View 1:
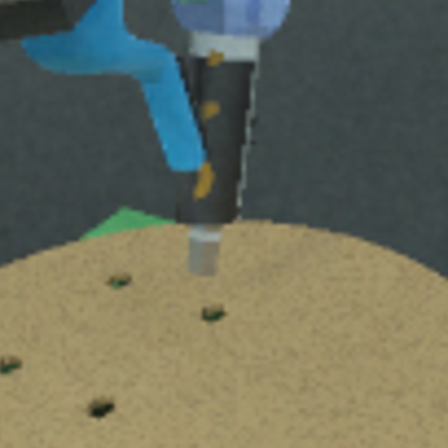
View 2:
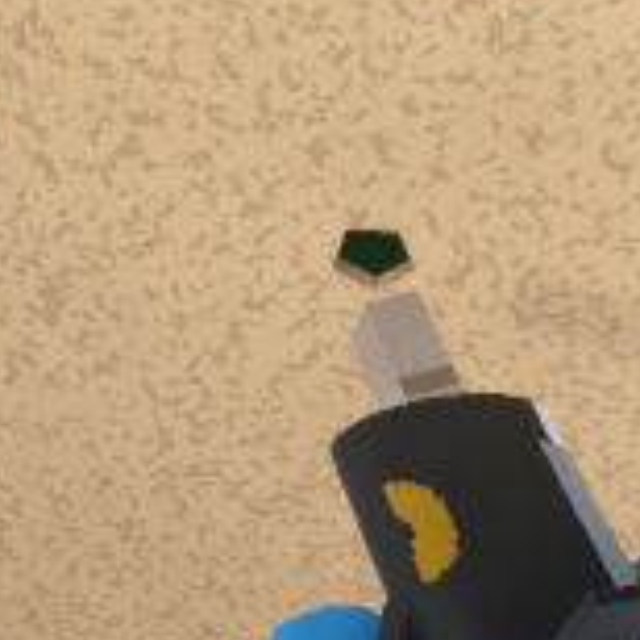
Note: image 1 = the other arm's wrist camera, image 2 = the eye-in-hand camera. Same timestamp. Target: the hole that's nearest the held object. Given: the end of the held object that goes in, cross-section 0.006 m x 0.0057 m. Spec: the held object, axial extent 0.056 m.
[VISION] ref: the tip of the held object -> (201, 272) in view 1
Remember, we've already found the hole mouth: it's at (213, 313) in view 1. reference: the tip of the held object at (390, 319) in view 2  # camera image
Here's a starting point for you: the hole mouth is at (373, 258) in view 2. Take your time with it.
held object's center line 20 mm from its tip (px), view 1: (212, 169)
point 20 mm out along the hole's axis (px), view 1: (195, 226)
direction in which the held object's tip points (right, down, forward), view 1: [-0.10, 0.87, 0.48]
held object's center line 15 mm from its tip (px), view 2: (467, 489)
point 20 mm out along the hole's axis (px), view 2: (360, 453)
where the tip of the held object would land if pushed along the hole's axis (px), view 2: (395, 242)
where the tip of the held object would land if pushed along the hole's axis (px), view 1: (209, 308)

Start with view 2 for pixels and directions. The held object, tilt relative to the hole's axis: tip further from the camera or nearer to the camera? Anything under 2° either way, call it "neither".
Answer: nearer

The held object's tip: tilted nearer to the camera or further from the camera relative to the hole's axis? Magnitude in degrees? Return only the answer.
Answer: nearer, 7°

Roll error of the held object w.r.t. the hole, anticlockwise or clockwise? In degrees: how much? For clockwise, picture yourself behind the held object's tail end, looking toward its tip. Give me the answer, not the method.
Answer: clockwise, 1°

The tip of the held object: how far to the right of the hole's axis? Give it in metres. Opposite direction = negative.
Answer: 0.0015

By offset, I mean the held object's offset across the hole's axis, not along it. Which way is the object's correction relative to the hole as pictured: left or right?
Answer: Left

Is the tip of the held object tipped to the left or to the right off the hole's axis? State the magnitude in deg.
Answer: left, 21°

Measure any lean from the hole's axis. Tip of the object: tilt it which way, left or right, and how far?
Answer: 21° to the right

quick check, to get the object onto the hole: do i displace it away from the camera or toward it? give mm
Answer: away from the camera, 1.8 mm

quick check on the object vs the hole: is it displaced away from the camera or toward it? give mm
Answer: toward the camera, 1.8 mm

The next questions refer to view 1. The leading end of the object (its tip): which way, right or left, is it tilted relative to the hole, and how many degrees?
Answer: Left, 17°

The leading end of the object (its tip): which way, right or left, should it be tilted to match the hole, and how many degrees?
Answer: Right, 17°

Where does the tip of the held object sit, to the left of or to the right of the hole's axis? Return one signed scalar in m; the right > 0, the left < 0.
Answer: -0.0006
